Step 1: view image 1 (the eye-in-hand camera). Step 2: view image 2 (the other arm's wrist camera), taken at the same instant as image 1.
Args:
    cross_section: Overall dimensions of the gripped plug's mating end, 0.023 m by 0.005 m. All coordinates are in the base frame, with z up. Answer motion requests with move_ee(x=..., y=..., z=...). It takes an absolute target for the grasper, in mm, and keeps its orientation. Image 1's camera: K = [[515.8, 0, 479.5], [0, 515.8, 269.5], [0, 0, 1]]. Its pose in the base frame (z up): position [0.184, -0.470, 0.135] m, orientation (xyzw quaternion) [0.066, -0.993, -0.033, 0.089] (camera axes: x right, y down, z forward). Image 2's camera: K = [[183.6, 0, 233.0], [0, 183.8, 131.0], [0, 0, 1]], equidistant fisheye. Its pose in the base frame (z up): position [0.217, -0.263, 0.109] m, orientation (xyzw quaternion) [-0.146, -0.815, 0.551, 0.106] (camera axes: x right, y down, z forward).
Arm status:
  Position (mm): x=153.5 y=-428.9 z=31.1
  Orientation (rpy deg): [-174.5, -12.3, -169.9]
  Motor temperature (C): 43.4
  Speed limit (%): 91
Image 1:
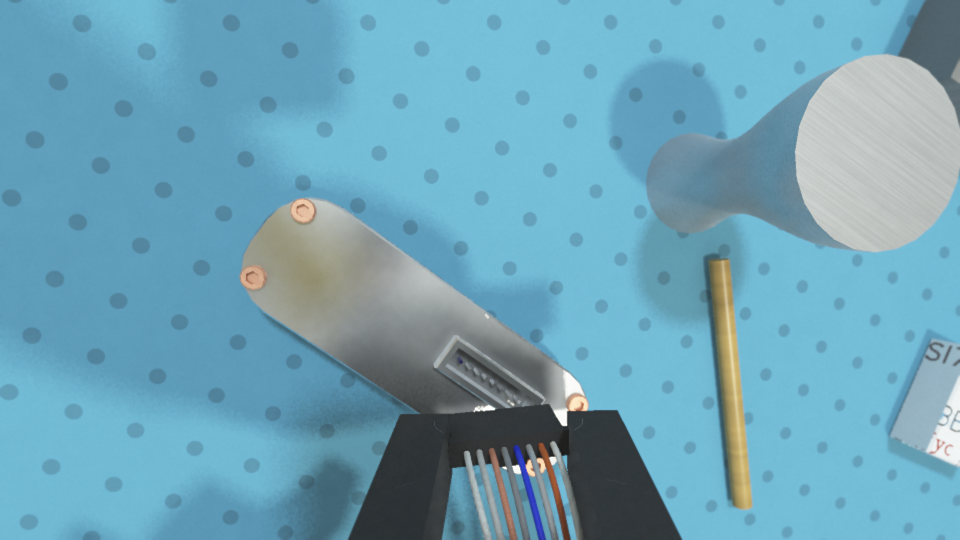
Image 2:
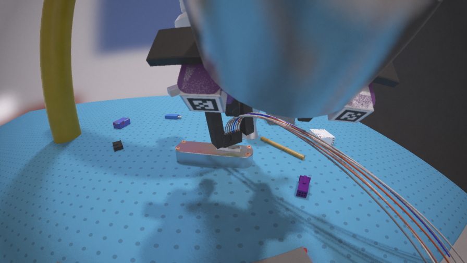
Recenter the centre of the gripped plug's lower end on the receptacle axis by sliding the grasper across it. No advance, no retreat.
move_ee(x=155.2, y=-435.2, z=31.1)
